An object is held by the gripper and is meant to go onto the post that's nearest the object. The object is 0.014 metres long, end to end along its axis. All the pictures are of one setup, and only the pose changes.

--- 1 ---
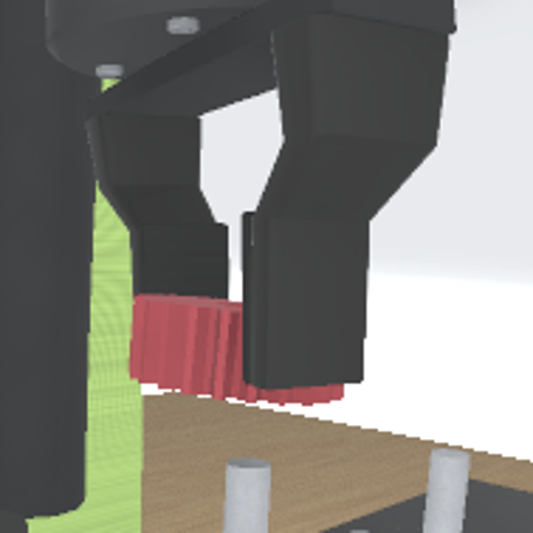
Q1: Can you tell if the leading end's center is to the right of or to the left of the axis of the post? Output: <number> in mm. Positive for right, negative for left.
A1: -2.9
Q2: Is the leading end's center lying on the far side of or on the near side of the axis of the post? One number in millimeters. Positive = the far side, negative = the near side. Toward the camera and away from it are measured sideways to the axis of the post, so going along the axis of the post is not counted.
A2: 8.2
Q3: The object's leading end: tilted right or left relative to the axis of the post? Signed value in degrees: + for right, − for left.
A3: -4
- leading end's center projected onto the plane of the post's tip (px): [233, 452]

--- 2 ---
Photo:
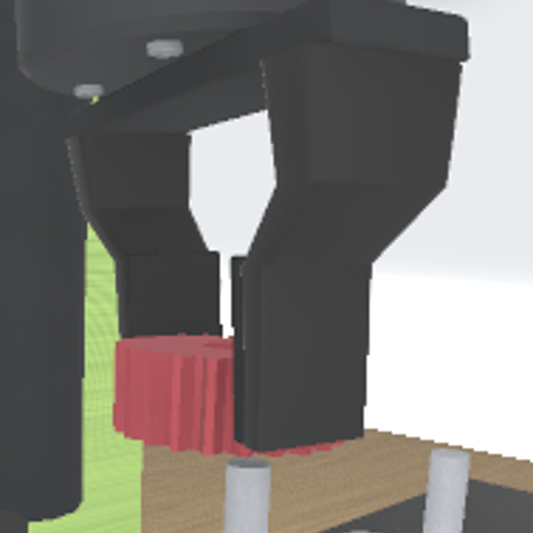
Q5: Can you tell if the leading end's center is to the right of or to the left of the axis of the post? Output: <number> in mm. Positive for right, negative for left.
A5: -3.7
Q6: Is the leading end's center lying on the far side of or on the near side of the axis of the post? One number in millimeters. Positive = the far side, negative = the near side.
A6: -3.4
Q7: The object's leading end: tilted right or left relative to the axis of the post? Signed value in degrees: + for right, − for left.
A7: -1
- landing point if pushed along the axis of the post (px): [227, 466]

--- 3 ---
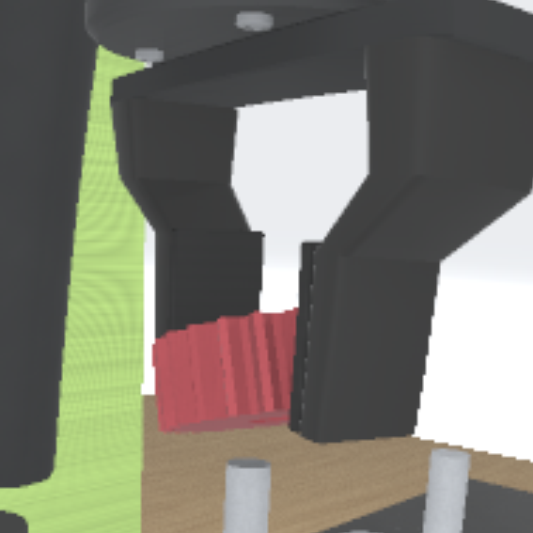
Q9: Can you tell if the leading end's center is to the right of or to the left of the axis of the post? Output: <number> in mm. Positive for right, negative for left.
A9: 4.9
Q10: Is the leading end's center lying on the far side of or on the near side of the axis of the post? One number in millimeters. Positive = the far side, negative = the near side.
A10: -7.8
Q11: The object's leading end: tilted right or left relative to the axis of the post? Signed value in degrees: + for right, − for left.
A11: 9
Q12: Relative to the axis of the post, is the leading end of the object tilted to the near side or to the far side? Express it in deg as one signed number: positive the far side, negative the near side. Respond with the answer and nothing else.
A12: -14
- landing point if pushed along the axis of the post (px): [276, 475]

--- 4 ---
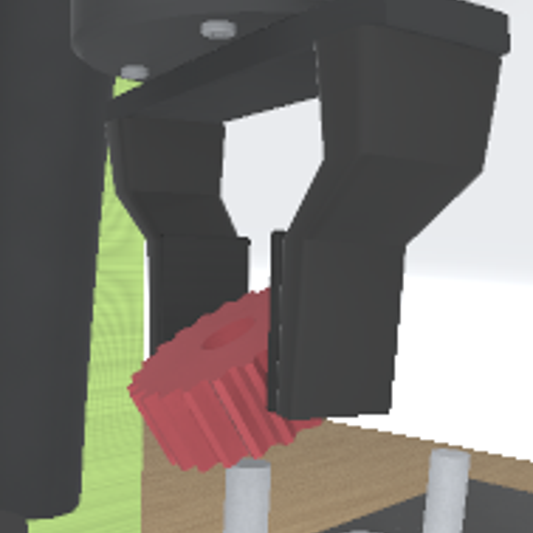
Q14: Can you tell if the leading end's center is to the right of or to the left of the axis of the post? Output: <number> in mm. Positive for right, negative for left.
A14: 2.6
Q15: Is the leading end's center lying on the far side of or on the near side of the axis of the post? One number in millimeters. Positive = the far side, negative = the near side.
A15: 1.3
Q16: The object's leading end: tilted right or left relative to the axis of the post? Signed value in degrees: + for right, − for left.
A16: 29
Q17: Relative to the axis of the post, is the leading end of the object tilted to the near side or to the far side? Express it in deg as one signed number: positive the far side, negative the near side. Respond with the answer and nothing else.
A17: 14
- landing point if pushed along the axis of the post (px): [263, 462]

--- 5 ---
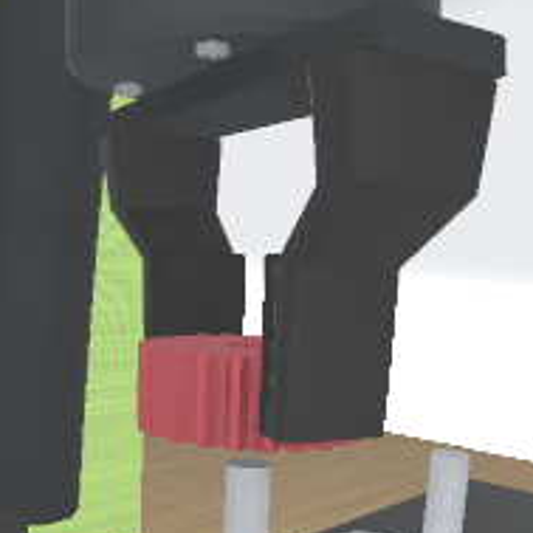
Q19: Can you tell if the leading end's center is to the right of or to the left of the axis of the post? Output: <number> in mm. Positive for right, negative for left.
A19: 0.0
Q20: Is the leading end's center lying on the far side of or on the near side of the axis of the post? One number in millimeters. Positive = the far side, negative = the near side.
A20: 0.0
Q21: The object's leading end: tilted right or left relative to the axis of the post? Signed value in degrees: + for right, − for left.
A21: 0
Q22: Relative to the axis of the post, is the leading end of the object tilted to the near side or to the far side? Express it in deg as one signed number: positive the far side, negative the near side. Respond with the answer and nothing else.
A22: 0
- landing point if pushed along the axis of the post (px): [249, 463]

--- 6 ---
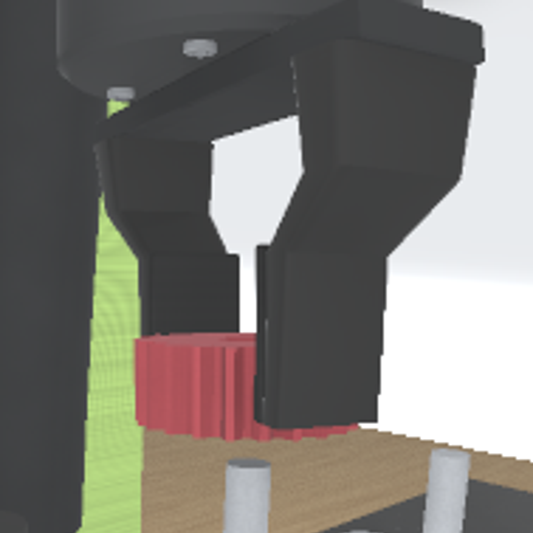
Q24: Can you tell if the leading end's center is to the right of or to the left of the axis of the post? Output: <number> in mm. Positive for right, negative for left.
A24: -0.7
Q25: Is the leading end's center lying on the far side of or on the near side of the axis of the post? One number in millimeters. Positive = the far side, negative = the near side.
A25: 2.2
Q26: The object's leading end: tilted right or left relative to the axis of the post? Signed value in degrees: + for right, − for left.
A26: 1
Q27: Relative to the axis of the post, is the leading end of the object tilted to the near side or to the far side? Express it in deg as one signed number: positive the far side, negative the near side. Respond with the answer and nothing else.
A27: -1
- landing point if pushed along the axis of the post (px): [245, 460]

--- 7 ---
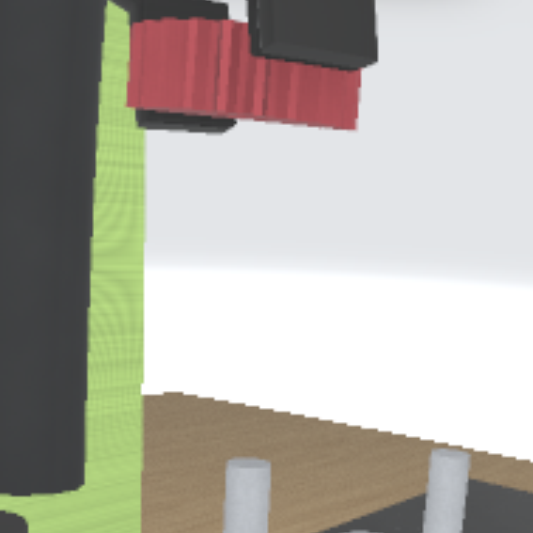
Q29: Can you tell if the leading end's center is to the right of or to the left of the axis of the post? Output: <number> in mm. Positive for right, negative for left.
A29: -2.7
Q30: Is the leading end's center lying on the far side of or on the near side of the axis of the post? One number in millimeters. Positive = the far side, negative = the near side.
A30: 2.7
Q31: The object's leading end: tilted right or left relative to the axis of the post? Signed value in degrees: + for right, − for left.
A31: -5
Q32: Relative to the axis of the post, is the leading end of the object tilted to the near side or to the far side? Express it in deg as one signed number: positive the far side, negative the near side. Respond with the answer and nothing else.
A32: 8
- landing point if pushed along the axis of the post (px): [234, 459]

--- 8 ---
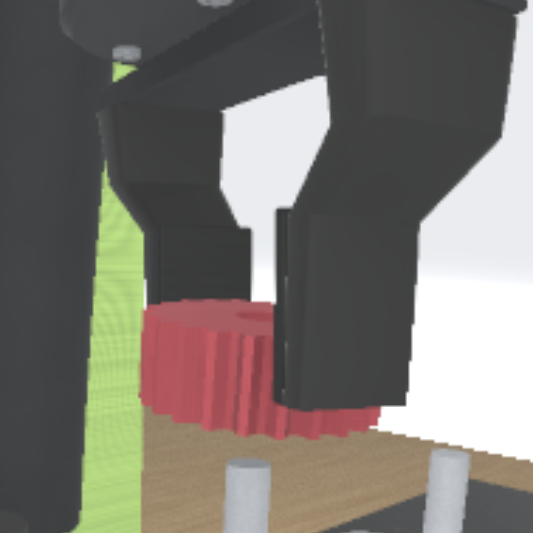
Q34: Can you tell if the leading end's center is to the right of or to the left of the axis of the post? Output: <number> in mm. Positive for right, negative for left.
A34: 1.4
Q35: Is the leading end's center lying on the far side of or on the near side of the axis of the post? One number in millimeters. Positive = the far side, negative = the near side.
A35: -8.2
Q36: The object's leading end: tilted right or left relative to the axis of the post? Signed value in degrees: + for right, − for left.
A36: -2
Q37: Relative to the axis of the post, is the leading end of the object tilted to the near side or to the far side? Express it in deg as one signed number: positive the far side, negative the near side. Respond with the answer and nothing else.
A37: 4
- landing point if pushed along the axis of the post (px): [256, 475]
